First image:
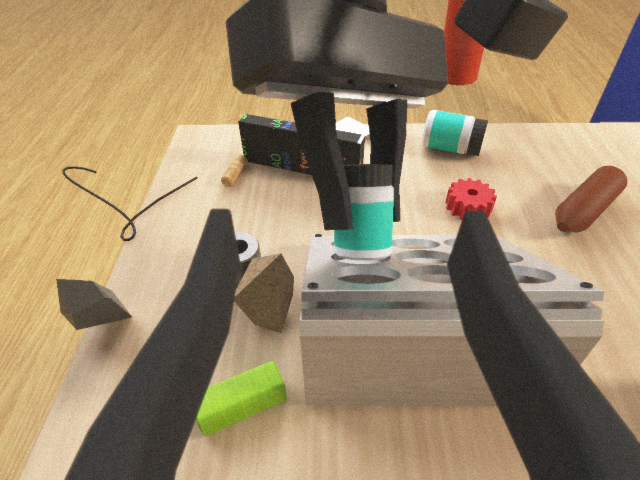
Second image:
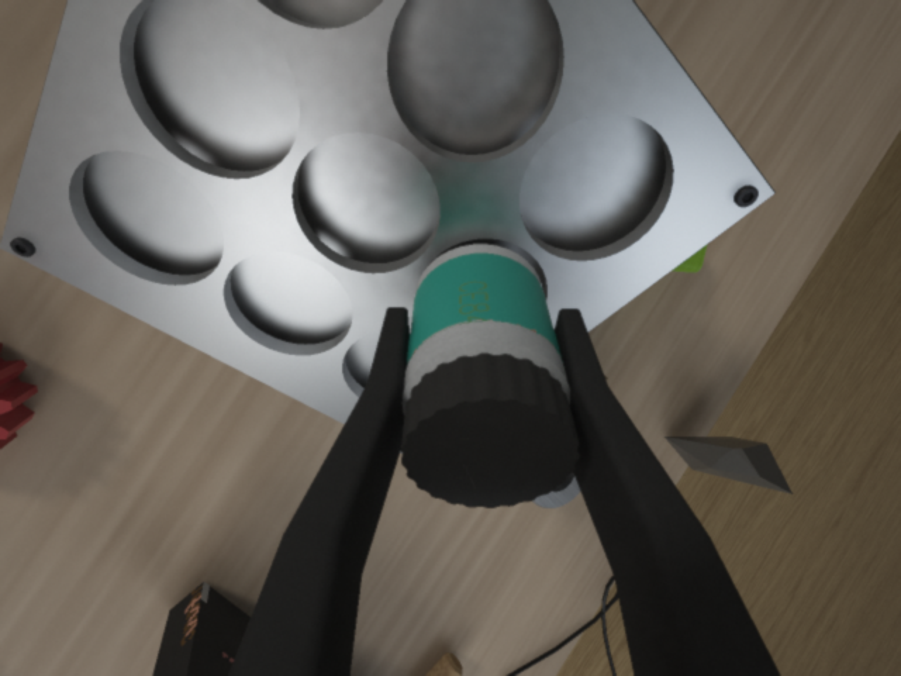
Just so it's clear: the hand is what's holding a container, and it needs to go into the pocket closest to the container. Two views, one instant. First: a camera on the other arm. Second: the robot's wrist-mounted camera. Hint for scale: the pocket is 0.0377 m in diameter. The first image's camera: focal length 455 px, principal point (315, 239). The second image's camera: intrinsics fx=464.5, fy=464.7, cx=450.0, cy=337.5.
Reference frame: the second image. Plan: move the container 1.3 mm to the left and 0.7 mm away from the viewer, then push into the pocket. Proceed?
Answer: Not yet. That move goes the wrong way. Shift the container 1.3 mm to the right and 0.7 mm away from the viewer. Then slide it straight in.
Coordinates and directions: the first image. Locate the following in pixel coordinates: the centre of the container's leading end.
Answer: (362, 254)
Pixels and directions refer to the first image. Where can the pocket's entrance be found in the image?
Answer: (360, 256)
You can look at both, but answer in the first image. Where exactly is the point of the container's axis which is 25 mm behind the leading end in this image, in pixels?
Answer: (363, 215)
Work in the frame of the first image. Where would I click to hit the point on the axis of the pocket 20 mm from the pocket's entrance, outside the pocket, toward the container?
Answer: (360, 225)
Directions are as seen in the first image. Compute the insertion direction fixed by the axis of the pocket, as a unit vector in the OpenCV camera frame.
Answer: [0.01, 0.98, 0.19]
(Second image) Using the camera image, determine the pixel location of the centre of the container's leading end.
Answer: (478, 298)
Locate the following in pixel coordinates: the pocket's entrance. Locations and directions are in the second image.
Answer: (482, 297)
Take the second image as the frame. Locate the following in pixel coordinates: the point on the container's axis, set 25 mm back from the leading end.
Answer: (482, 355)
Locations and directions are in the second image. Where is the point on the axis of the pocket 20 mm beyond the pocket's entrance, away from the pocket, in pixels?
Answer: (486, 340)
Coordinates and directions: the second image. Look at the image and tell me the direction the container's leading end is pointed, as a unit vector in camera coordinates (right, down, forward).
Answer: [0.01, -0.63, 0.78]
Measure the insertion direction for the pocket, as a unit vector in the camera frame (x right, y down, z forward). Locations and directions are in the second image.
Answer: [0.01, -0.63, 0.78]
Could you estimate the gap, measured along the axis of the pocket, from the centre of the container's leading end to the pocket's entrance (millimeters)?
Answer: 1.3
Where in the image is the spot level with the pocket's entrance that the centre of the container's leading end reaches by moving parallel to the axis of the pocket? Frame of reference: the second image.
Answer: (478, 295)
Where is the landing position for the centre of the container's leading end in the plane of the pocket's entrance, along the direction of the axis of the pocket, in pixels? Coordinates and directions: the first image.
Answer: (362, 256)
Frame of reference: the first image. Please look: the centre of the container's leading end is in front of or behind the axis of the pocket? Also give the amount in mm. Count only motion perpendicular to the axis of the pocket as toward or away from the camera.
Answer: 0.6 mm behind
